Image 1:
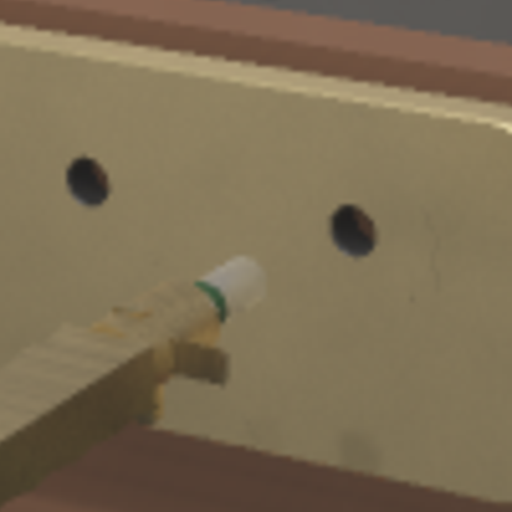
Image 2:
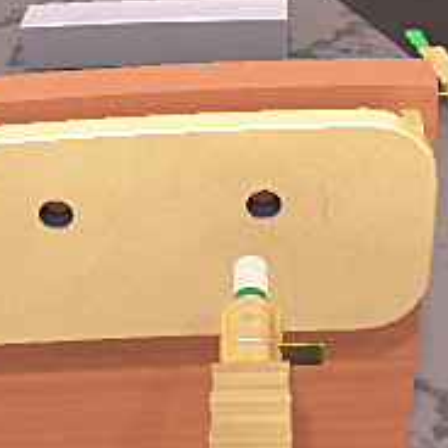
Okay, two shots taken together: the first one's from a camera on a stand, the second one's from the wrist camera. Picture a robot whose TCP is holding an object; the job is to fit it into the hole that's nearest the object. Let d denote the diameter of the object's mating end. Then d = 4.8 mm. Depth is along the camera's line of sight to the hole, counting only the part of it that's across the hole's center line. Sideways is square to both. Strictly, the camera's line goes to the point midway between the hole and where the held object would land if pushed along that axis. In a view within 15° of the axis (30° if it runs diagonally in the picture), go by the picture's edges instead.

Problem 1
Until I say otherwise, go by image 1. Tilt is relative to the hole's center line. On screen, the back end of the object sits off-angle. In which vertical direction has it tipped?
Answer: Down

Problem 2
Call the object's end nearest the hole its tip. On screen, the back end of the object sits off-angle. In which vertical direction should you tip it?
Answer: Up

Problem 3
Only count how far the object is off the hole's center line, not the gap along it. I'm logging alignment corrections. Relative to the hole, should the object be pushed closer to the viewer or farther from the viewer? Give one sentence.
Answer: It should be pushed closer to the viewer.

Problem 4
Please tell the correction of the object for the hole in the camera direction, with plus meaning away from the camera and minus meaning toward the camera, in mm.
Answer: -2.5 mm

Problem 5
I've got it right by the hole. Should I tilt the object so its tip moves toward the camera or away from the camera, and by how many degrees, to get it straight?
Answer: Tip away from the camera, 4°

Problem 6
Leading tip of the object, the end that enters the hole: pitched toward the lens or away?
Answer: Toward the lens
